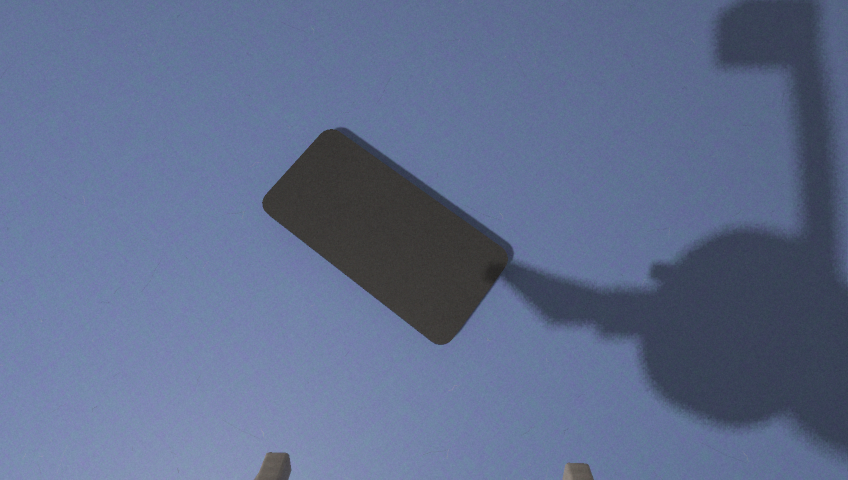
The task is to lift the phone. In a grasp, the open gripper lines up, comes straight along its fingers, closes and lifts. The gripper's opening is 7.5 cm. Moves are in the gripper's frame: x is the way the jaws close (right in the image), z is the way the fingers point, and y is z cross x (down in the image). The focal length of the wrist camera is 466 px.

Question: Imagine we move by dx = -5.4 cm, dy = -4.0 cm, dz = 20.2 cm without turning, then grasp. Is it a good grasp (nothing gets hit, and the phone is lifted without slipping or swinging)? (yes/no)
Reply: no

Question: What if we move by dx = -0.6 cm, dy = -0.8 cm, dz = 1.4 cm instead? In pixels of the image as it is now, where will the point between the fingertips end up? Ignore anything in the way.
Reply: (408, 406)

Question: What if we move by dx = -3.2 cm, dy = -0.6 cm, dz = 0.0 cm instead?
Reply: (307, 446)

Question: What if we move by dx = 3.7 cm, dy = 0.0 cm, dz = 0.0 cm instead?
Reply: (561, 471)

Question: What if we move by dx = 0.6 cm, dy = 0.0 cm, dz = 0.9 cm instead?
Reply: (447, 441)
